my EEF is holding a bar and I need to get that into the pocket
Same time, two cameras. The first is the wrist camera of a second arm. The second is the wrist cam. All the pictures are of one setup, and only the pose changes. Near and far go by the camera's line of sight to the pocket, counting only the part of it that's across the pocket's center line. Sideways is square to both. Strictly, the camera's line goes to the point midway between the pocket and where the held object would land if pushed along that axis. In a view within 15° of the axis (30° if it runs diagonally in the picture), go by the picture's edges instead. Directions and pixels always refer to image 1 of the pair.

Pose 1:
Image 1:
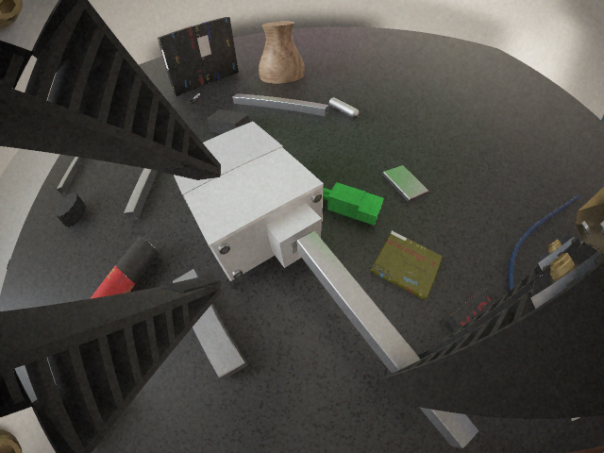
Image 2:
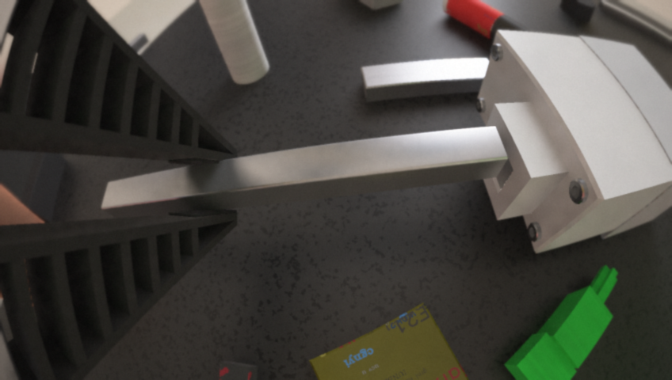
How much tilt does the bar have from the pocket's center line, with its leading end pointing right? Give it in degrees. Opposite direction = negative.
2.2

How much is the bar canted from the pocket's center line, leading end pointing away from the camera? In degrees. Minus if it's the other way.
-0.8

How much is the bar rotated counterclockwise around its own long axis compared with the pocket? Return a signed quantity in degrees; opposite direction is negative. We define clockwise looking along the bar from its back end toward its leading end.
-2.4

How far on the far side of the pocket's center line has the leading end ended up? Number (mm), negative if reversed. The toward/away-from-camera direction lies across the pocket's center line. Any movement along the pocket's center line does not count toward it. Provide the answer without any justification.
-6

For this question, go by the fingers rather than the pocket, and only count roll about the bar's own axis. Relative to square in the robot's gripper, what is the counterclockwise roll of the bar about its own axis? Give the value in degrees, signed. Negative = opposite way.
27.5

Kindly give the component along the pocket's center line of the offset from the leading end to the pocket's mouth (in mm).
3 mm

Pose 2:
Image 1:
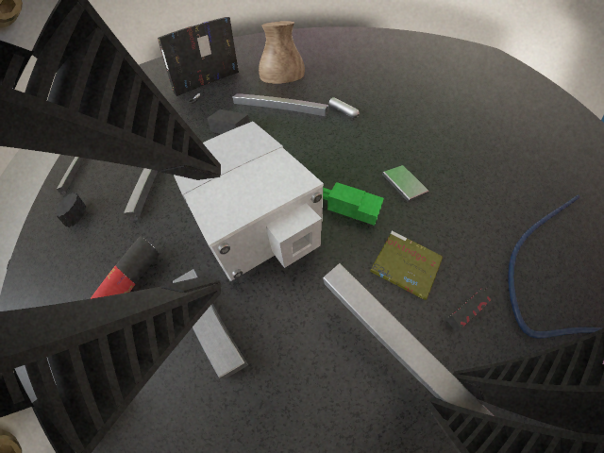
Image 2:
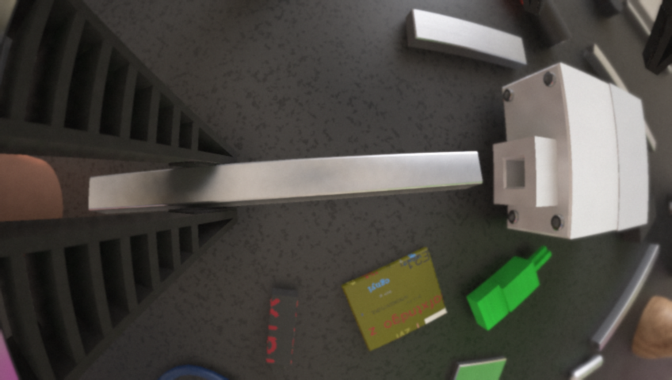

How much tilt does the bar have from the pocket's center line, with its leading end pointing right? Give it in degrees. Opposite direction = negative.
-3.3

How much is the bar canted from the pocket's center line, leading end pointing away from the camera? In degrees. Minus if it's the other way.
-2.3

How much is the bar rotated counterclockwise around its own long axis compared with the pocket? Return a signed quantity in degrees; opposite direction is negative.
10.2

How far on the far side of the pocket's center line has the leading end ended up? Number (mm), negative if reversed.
-5

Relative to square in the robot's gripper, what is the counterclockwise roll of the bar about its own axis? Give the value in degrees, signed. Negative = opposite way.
10.2

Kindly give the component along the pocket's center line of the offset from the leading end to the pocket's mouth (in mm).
24 mm

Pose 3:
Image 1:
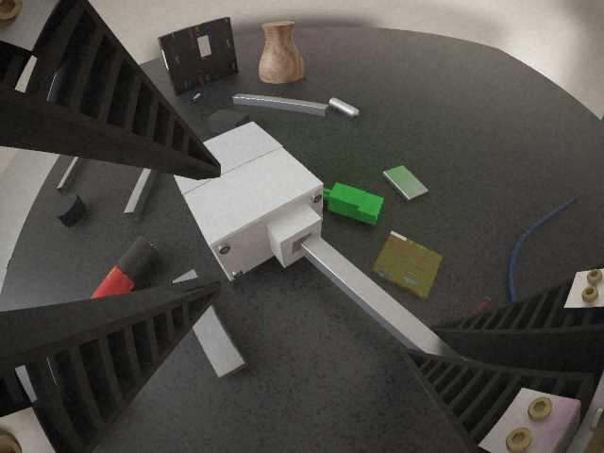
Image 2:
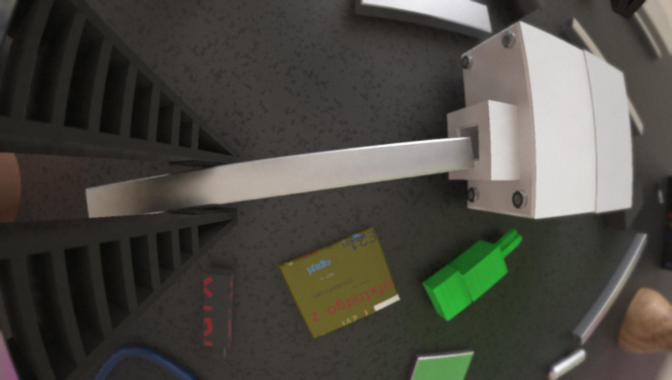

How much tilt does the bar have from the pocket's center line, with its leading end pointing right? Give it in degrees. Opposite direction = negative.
-7.2

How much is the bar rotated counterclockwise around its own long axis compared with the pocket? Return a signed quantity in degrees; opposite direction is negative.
2.0

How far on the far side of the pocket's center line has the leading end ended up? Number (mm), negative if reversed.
2

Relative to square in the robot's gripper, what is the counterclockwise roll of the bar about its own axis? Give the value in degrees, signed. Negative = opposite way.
0.0

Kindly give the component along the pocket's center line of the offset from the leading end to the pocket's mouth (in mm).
1 mm

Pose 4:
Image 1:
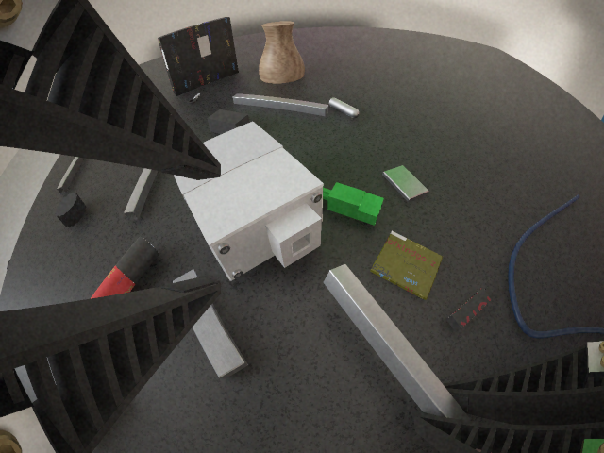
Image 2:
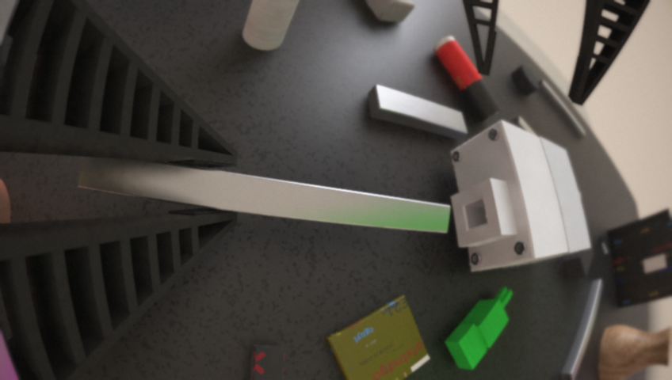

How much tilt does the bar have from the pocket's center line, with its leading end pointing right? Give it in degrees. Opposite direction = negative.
2.8

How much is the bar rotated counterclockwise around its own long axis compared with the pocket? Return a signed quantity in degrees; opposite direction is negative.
-20.4

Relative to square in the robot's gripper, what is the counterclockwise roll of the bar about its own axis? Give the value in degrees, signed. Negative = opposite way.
-0.6

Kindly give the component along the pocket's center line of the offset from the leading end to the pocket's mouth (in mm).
23 mm
